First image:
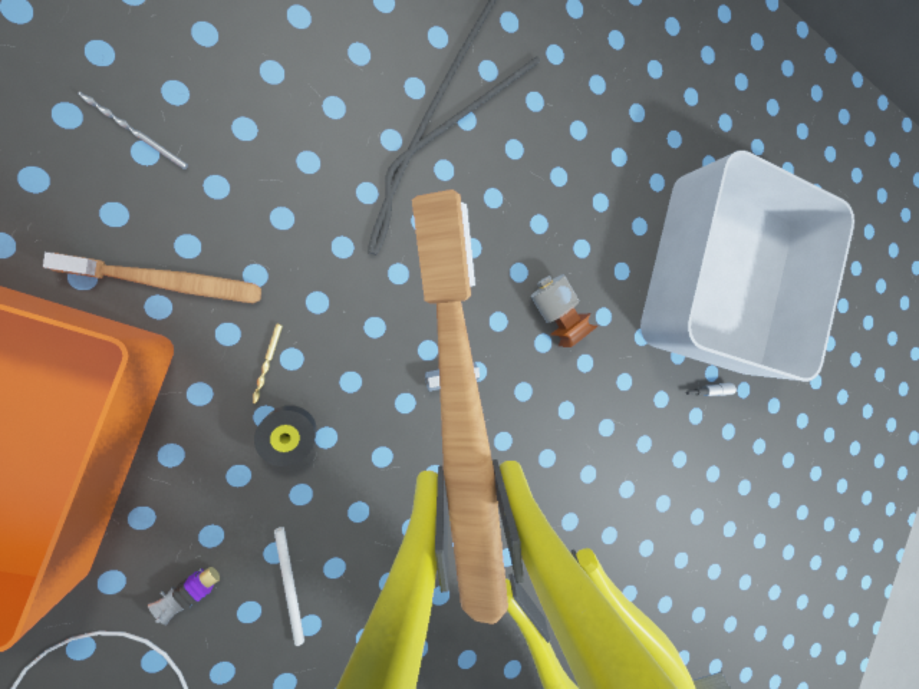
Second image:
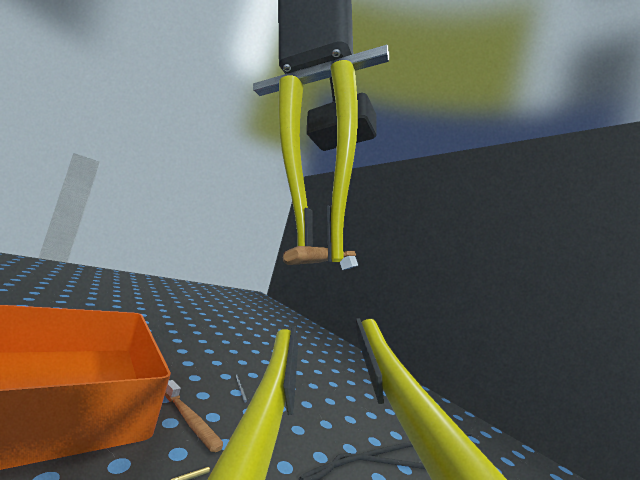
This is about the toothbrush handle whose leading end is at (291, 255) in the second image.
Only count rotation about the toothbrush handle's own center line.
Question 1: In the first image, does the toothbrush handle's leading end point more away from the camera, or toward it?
away

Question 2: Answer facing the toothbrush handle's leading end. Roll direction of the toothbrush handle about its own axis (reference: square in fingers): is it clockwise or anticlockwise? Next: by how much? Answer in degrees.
18 degrees anticlockwise
